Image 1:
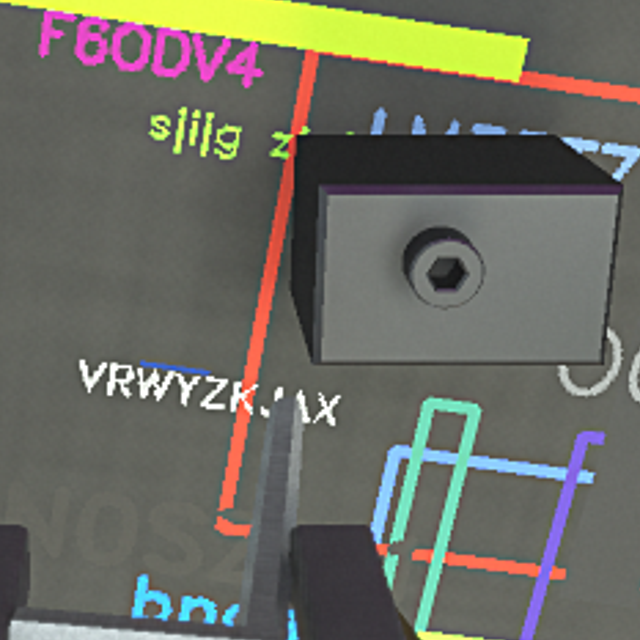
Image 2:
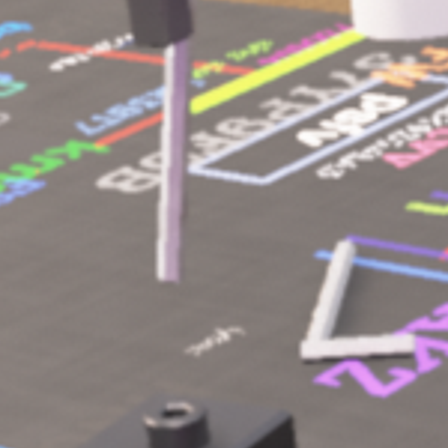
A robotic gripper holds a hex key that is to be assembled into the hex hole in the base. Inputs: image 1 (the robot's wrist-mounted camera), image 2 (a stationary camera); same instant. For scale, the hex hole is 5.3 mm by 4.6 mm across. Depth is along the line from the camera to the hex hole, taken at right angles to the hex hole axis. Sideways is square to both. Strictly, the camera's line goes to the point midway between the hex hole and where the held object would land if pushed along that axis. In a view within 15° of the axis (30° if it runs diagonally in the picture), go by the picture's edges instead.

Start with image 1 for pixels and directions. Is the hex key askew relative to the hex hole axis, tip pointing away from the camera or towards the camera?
Away
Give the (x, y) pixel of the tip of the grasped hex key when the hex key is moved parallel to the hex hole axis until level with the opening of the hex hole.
[277, 369]
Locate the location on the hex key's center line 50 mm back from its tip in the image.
[265, 594]
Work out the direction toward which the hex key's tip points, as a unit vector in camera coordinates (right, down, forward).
[0.15, -0.16, 0.98]
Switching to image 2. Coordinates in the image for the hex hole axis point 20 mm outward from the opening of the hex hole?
[157, 298]
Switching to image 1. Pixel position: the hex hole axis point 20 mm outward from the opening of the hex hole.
[485, 330]
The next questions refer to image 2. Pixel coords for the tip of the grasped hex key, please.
[171, 279]
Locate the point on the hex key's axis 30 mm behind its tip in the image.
[178, 108]
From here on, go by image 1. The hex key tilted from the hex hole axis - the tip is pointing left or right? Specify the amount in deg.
Right, 5°
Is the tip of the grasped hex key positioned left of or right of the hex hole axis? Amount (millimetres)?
Left, 27.7 mm
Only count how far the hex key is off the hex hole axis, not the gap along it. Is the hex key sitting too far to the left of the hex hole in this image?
Yes
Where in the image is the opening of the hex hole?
[447, 274]
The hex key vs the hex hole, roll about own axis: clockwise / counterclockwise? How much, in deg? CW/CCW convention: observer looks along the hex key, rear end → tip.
0°
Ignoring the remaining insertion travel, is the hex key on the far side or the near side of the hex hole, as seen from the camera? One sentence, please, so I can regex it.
It is on the far side.
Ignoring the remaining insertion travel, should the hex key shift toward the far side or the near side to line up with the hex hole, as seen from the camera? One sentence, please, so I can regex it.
It should shift toward the near side.
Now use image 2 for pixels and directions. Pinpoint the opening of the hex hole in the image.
[174, 410]
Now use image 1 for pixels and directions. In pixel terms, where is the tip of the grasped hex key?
[286, 410]
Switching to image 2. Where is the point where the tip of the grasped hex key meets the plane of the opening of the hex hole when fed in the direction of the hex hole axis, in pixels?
[181, 347]
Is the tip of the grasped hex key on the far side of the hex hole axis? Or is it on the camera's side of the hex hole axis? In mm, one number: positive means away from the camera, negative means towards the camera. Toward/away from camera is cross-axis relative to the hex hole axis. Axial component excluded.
27.8
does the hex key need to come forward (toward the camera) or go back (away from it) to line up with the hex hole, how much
forward, 27.8 mm
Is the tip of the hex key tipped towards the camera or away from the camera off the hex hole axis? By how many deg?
Towards, 2°
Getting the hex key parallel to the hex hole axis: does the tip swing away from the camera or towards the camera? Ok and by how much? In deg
Away, 2°
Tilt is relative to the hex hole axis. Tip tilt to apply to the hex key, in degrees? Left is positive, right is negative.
-11°
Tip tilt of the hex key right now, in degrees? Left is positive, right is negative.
+11°
